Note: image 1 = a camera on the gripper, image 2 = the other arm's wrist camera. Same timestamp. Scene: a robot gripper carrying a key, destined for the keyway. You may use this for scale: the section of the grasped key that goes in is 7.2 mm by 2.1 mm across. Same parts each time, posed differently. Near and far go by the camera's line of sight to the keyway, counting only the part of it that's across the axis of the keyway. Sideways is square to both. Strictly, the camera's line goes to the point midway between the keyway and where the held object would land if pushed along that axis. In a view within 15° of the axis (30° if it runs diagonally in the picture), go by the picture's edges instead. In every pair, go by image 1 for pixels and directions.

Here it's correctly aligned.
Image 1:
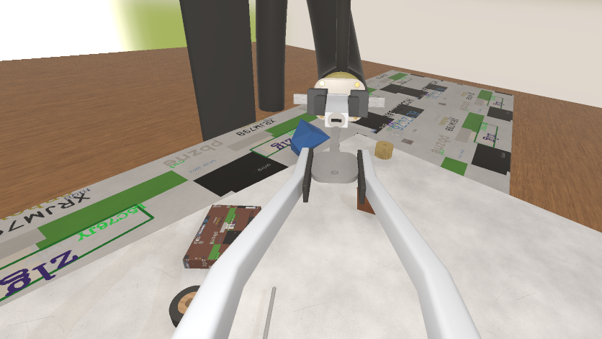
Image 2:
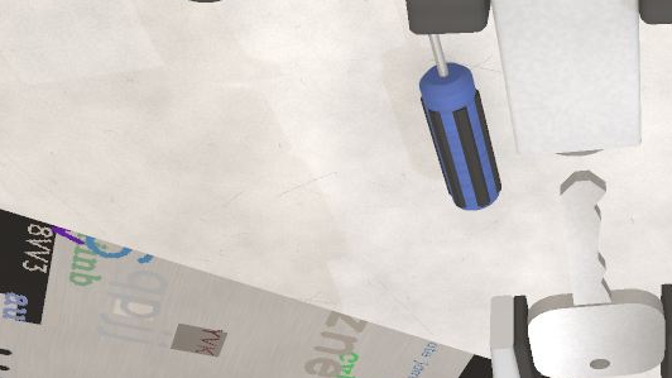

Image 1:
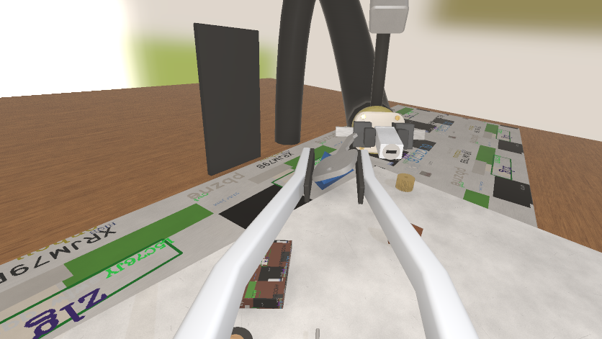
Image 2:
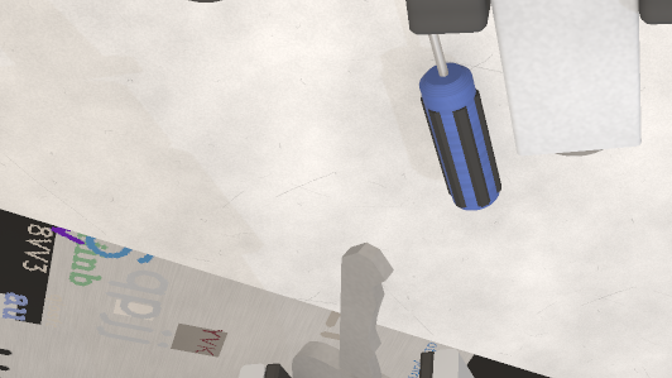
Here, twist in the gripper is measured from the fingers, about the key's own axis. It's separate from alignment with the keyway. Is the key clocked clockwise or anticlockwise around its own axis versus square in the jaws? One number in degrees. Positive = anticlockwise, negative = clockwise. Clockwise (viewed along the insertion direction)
27

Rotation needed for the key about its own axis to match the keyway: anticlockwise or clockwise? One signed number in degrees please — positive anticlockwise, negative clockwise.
-27

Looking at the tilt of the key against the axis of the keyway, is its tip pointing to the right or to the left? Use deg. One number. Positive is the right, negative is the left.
15

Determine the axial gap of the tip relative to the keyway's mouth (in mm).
6 mm

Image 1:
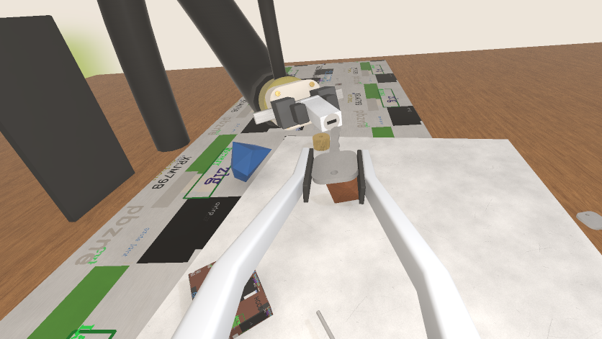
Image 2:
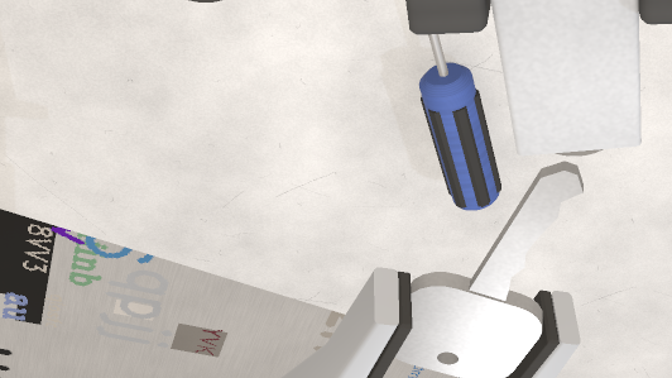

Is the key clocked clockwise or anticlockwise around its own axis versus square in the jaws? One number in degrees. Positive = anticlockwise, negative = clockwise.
11

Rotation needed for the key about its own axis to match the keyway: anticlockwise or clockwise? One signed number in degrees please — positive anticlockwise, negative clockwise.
-4

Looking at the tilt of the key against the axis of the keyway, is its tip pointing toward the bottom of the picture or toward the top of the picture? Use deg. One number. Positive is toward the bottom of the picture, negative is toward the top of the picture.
-22

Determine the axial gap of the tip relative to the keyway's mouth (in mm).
9 mm

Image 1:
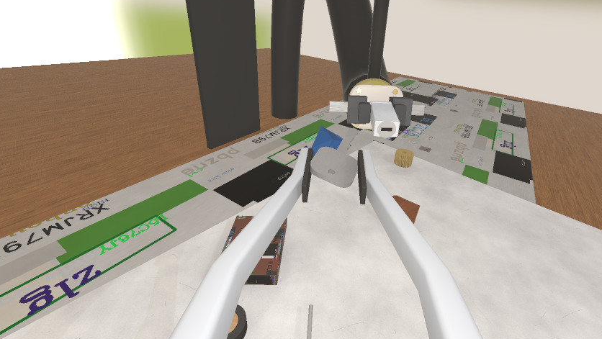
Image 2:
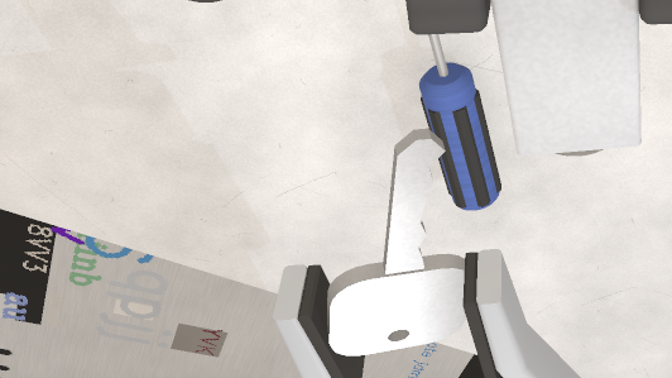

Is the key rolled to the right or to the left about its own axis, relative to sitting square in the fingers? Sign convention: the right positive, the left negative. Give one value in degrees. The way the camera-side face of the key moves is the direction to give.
16

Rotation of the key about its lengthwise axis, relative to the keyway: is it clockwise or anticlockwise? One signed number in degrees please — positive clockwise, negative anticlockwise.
16

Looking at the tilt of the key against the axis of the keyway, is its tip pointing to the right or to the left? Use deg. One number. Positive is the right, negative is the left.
16

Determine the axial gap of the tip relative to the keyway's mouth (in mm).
1 mm
